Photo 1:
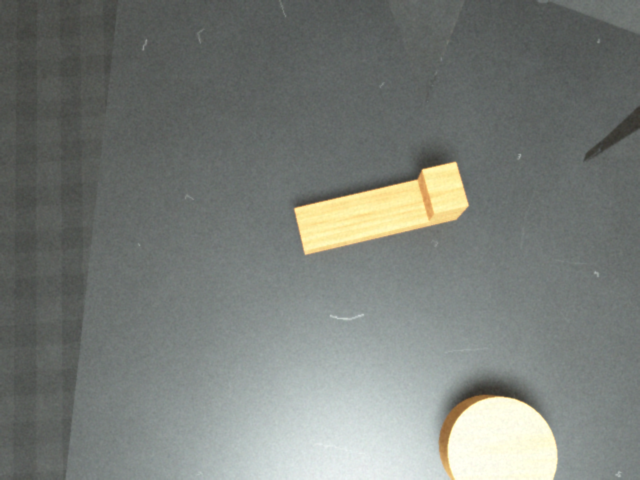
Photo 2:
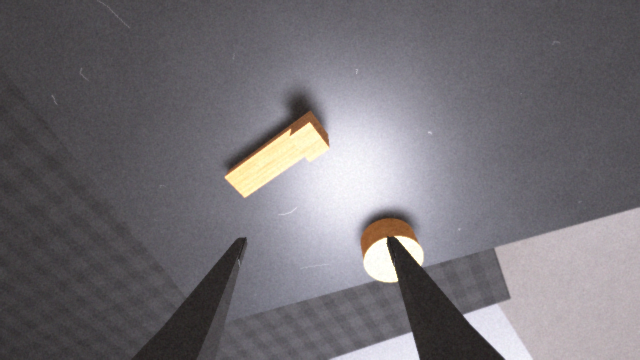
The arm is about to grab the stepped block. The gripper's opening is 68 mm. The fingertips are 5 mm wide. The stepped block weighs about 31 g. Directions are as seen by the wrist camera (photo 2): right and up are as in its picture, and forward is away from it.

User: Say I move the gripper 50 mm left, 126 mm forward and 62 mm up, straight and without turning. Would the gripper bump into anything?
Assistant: Yes.
